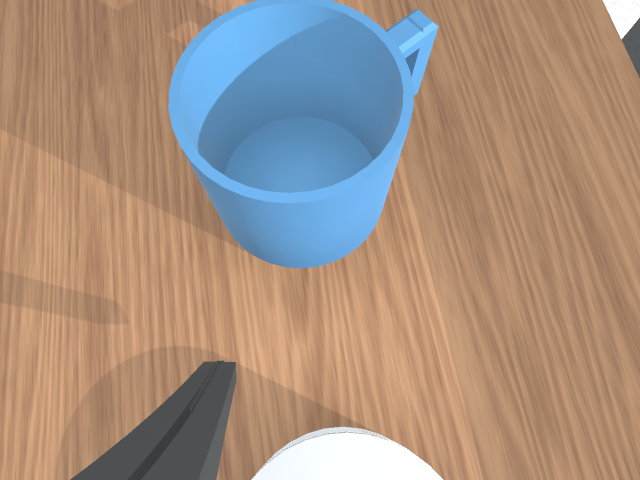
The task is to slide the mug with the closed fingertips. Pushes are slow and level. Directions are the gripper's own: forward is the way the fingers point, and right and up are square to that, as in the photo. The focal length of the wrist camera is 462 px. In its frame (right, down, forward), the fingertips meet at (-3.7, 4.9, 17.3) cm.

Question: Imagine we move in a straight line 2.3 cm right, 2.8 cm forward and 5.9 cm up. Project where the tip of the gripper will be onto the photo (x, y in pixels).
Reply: (286, 209)

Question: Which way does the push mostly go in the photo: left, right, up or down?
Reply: up

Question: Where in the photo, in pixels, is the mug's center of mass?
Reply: (308, 148)

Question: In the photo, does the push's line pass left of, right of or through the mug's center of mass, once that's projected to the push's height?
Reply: Through it

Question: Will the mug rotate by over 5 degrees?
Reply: No
